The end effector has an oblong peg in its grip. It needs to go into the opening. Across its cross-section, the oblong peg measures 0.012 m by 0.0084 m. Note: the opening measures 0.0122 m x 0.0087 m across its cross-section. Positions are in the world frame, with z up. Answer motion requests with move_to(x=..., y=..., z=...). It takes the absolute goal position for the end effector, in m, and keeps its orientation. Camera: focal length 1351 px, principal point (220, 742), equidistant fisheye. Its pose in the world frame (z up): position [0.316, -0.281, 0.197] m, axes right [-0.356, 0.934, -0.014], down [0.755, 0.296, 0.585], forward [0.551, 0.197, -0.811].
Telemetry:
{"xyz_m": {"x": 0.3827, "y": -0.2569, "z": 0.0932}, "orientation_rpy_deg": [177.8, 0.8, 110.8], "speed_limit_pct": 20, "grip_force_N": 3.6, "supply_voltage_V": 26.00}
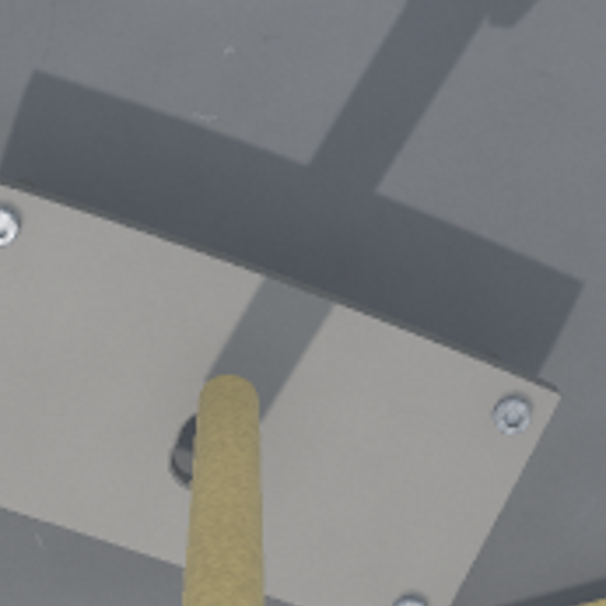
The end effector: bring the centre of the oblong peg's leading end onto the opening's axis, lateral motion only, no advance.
move_to(x=0.3901, y=-0.2575, z=0.0932)
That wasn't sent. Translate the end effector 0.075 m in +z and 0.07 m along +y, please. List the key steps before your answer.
Now at {"x": 0.3827, "y": -0.2569, "z": 0.0932}
Move by {"x": 0.0000, "y": 0.0700, "z": 0.0750}
x: 0.3827 + 0.0000 = 0.3827
y: -0.2569 + 0.0700 = -0.1869
z: 0.0932 + 0.0750 = 0.1682
=> move_to(x=0.3827, y=-0.1869, z=0.1682)
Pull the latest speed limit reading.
20%
